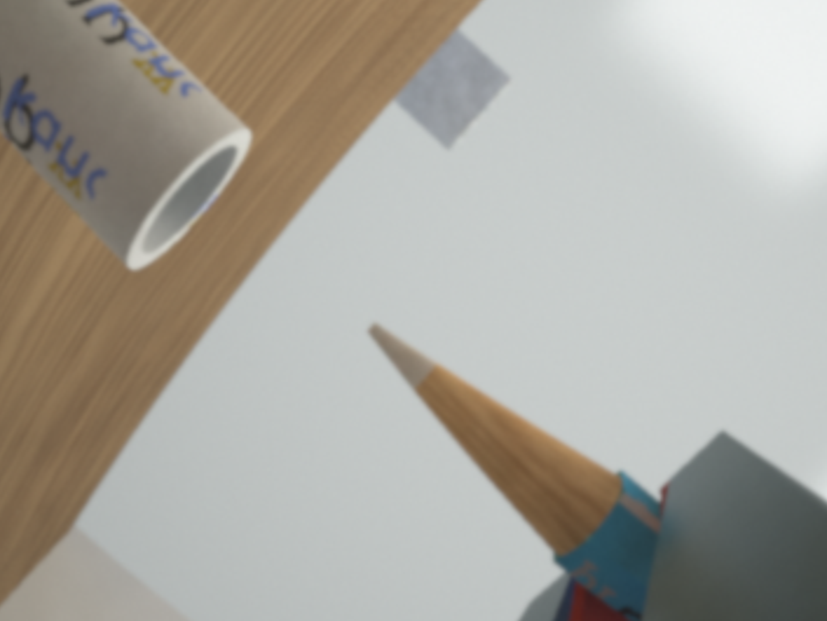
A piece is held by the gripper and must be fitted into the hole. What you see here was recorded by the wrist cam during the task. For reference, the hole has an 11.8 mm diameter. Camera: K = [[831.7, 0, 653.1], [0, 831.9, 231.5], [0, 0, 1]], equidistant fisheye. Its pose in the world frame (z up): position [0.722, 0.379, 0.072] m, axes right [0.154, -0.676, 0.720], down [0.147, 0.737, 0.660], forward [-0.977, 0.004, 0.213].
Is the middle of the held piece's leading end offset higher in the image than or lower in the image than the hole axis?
higher

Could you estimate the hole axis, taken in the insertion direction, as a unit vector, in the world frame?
[0.00, 0.00, -1.00]

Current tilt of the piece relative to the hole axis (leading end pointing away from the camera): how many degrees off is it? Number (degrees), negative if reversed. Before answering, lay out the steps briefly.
If it were straight, the piece would be seen about 92° from end-on
It's seen about 87° from end-on
Its tail end leans 92 - 87 = 5° towards the camera, so its leading end points away from the camera
Answer: +5

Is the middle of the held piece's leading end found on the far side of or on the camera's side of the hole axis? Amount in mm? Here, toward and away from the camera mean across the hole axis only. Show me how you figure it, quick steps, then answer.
Leading end at (370, 326), hole at (190, 199)
Gap along the axis ≈ 18.5 mm
Pushed straight in, it lands at (216, 186)
Its miss has a component of 11.5 px away from the camera
Scale that way ≈ 2.51 px/mm
Offset = 11.5 / 2.51 = 4.6 mm
Answer: far side, 4.6 mm

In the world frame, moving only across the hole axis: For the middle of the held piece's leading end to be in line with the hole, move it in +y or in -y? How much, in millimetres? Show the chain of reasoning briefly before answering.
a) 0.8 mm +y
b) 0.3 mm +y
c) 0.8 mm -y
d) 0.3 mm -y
Move down in the image ≈ 2.4 mm, along [0.33, 0.95, 0.00]
Move away from the camera ≈ -4.6 mm, along [-0.95, 0.33, 0.00]
y: 2.4 × 0.95 + -4.6 × 0.33 = 0.8 mm
Answer: a

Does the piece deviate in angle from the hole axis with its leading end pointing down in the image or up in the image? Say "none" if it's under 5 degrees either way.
none

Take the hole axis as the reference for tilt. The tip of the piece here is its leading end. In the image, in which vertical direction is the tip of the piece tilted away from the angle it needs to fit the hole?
Up

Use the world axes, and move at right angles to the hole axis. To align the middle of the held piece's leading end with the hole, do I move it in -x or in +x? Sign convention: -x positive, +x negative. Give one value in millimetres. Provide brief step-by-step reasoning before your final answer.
Move down in the image ≈ 2.4 mm, along [0.33, 0.95, 0.00]
Move away from the camera ≈ -4.6 mm, along [-0.95, 0.33, 0.00]
x: 2.4 × 0.33 + -4.6 × -0.95 = 5.2 mm
Answer: -5.2

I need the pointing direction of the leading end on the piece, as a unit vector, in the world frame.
[-0.09, -0.01, -1.00]

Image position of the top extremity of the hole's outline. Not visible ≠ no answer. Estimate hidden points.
(236, 146)

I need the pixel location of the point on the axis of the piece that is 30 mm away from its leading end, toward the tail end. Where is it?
(621, 542)

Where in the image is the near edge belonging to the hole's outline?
(176, 188)

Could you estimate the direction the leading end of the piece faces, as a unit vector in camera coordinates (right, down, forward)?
[-0.72, -0.68, -0.12]

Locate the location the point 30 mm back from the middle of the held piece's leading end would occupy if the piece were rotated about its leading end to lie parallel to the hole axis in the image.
(621, 526)

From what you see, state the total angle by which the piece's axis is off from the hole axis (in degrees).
5 degrees
